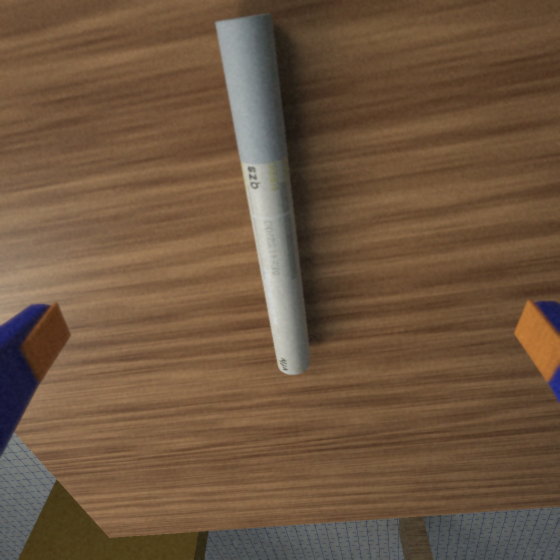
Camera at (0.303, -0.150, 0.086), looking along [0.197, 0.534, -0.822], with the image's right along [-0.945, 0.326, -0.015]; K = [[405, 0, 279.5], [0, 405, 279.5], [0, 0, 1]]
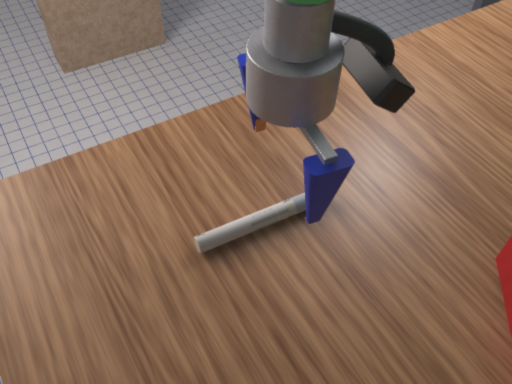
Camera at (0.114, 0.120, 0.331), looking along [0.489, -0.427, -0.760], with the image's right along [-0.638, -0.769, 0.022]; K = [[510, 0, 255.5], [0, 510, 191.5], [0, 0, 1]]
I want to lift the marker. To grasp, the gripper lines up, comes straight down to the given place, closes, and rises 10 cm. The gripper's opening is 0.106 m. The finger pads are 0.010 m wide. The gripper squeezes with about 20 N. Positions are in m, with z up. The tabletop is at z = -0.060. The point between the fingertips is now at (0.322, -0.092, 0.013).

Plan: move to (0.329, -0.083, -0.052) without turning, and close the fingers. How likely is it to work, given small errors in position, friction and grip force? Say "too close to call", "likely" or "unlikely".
too close to call

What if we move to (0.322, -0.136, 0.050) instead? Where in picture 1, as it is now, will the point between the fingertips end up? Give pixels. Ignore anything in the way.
(154, 235)

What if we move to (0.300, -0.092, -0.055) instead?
(346, 180)

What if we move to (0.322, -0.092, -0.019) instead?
(288, 247)

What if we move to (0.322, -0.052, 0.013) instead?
(333, 419)

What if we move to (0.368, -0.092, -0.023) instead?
(156, 279)

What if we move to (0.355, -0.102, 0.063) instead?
(36, 557)

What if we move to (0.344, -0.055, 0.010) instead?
(259, 417)

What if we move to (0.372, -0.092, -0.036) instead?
(157, 261)
